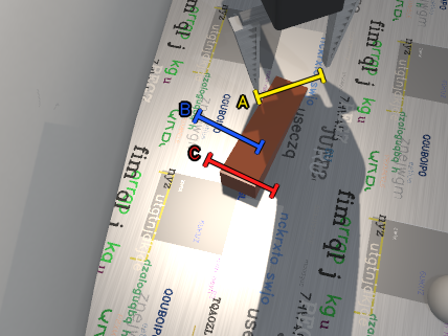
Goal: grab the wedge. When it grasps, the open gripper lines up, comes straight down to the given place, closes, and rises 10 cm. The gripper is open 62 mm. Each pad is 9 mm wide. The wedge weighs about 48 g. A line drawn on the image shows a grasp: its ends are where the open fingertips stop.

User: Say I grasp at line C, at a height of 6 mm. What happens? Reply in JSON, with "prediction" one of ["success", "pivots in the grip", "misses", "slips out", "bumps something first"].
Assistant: {"prediction": "success"}
